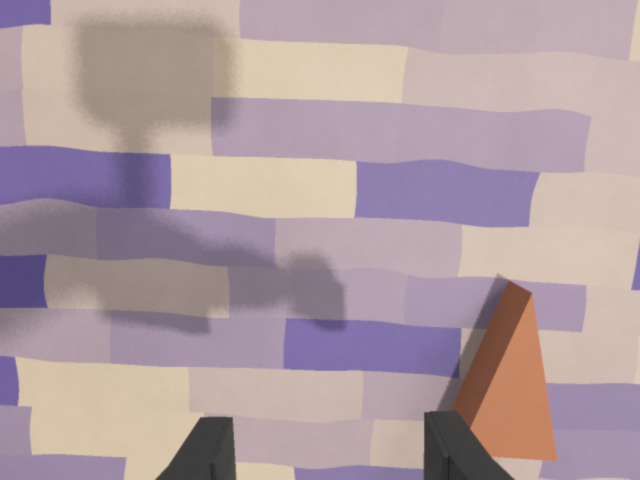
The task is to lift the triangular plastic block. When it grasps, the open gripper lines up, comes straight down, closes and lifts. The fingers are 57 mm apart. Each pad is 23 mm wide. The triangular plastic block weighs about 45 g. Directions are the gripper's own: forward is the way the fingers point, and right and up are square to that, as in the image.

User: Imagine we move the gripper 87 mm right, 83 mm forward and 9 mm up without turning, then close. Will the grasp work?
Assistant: Yes.
